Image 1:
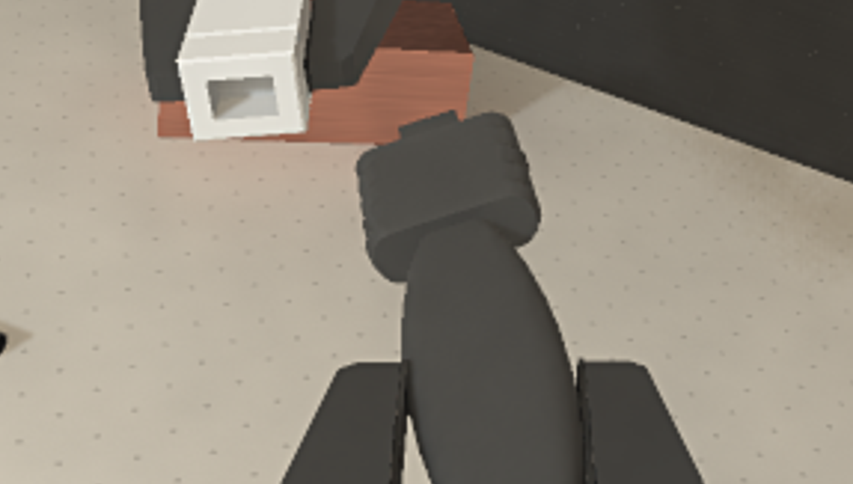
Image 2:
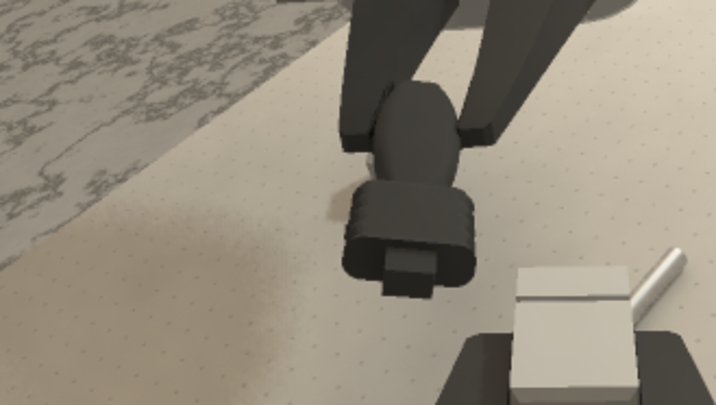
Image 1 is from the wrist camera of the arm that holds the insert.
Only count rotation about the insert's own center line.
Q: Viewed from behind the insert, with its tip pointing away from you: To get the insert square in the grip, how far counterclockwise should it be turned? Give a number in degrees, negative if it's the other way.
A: -15
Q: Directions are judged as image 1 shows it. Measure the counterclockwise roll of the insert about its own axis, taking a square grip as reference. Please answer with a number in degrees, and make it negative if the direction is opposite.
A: +15
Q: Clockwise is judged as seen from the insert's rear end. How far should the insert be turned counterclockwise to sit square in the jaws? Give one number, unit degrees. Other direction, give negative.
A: -15
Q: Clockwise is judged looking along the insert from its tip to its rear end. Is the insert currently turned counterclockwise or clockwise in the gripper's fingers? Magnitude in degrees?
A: clockwise, 15°
